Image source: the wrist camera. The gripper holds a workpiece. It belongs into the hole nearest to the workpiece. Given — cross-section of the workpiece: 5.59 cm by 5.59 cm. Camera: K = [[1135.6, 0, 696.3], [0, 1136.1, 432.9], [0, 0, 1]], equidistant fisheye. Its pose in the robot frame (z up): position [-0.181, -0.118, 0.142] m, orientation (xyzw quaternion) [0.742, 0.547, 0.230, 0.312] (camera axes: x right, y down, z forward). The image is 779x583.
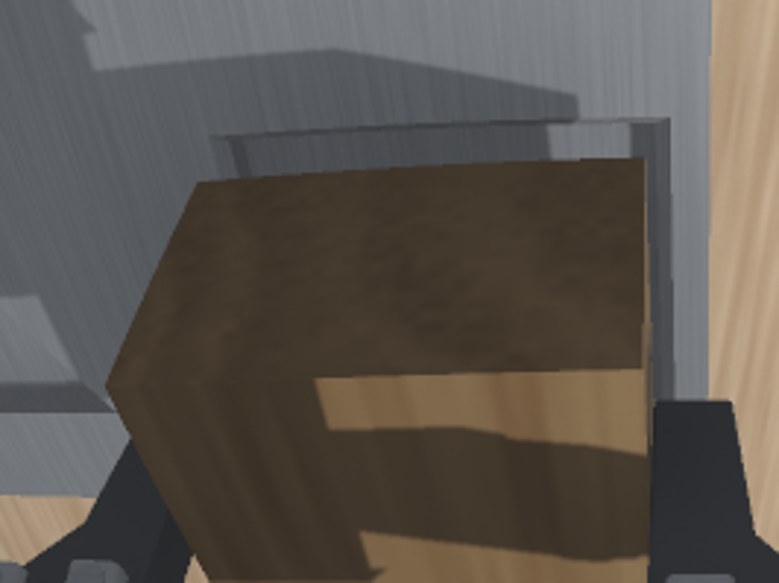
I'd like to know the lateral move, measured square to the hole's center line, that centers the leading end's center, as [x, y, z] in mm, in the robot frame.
[3.4, -1.3, 0.0]
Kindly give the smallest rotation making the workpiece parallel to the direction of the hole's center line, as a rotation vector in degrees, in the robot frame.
[1, -3, 0]
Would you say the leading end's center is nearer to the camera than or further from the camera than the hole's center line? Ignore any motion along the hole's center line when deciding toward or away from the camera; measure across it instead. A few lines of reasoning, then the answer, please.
Leading end at (445, 335), hole at (458, 309)
Gap along the axis ≈ 10.0 mm
Pushed straight in, it lands at (456, 289)
Its miss has a component of 18.7 px nearer to the camera
Scale that way ≈ 5.34 px/mm
Offset = 18.7 / 5.34 = 3.5 mm
=> nearer
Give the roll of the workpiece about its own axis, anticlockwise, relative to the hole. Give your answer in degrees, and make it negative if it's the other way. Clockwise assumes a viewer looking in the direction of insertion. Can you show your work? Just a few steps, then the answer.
Across its leading end, its midline runs from (253, 342) to (651, 329)
Matched to the hole, that would run from (253, 342) to (651, 329)
So it's rolled about 0°
=> 0
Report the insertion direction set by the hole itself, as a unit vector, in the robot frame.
[0.00, 0.00, -1.00]
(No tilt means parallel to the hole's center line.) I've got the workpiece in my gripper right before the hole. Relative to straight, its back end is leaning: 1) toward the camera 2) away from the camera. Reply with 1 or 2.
2
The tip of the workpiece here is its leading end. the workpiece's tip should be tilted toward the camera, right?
no
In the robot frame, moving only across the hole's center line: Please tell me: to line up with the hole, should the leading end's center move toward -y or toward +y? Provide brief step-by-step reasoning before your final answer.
Move to the right ≈ 0.9 mm, along [0.59, 0.81, 0.00]
Move further from the camera ≈ 3.5 mm, along [0.81, -0.59, 0.00]
y: 0.9 × 0.81 + 3.5 × -0.59 = -1.3 mm
=> -y
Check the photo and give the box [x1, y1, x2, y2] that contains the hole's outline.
[223, 131, 663, 448]
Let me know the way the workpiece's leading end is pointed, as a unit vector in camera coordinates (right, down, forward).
[-0.03, -0.75, 0.66]
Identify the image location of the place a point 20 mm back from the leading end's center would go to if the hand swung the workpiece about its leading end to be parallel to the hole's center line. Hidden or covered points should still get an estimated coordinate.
(419, 441)
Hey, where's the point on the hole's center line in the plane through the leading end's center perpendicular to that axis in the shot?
(447, 355)
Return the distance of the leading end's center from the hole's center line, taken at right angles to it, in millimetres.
3.6
